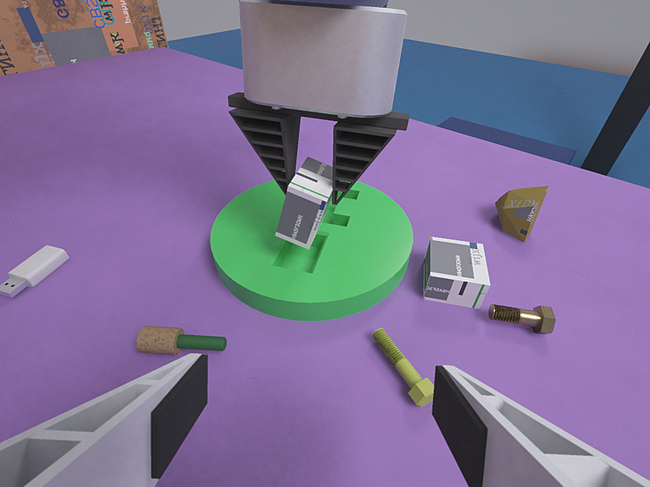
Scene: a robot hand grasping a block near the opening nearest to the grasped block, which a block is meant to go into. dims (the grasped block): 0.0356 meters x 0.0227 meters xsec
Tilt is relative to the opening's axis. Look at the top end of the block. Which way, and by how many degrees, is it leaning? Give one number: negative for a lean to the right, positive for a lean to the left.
-15°
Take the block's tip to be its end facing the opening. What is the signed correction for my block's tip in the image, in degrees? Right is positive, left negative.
15°
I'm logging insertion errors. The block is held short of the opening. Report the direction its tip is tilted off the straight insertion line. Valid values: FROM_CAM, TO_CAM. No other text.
FROM_CAM
